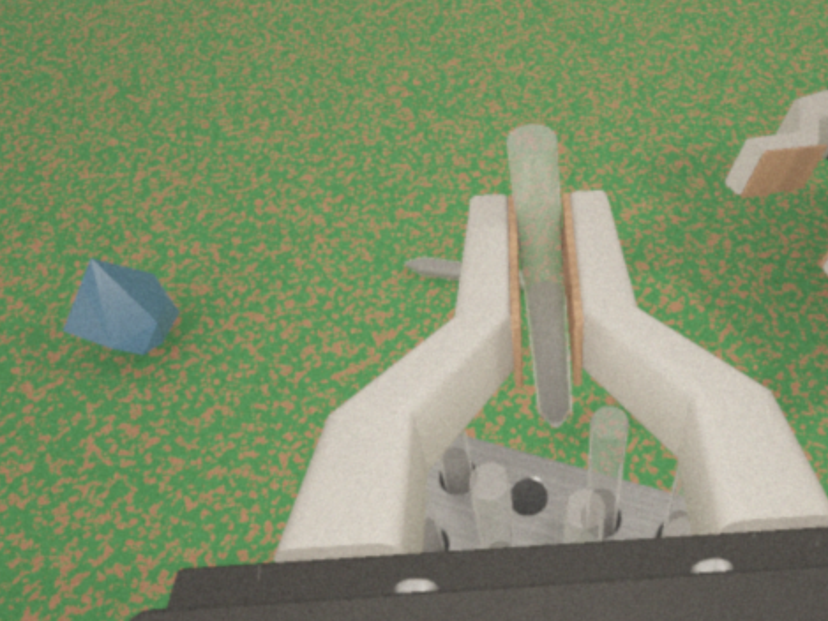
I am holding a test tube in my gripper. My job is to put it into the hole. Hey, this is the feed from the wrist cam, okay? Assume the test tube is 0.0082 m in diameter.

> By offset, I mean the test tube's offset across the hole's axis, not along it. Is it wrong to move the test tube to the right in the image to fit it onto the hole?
Yes
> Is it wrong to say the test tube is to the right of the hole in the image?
No
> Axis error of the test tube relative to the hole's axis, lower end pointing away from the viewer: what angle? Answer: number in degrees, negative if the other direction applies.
-0.9
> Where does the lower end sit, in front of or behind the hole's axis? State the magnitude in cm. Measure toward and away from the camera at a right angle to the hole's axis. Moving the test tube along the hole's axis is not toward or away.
0.4 cm behind
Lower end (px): [556, 423]
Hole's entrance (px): [528, 496]
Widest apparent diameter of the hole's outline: 39 px
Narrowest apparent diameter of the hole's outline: 37 px
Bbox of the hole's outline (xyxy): [508, 477, 547, 514]
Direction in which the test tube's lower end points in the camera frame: [0.04, 0.70, 0.71]
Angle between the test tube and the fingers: 89.4 degrees
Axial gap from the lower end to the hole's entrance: 3.0 cm
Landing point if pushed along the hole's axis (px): [557, 479]
